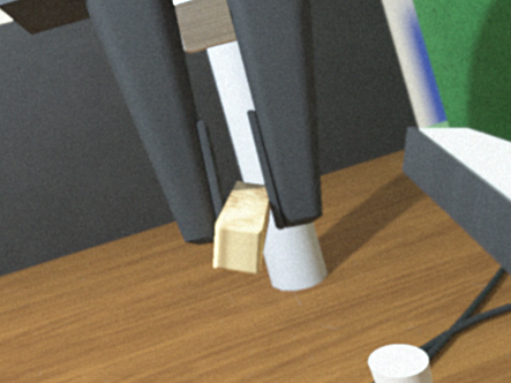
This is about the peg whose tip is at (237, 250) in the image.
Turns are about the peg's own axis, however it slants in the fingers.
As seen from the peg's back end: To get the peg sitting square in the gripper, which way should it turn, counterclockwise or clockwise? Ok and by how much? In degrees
clockwise, 17.9°

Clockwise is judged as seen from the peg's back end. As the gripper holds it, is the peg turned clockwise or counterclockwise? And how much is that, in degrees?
counterclockwise, 17.9°

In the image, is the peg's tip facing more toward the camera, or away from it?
toward

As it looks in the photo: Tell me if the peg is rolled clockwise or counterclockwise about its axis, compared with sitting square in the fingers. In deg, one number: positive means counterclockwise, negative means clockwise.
-17.9
